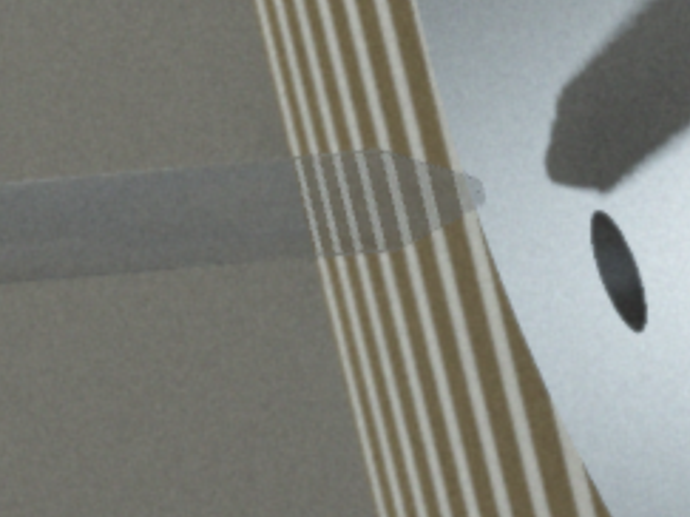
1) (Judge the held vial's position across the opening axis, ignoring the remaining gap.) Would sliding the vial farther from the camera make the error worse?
Yes
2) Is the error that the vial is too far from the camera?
Yes
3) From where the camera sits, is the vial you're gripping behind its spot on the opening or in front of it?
Behind
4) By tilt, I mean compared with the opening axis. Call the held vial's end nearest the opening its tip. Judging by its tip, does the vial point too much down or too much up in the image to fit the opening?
down
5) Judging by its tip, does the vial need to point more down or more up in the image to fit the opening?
up
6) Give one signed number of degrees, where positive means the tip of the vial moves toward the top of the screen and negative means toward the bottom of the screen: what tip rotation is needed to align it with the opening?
7
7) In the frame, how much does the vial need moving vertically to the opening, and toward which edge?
8 mm, toward the bottom edge
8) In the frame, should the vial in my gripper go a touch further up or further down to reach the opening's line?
down
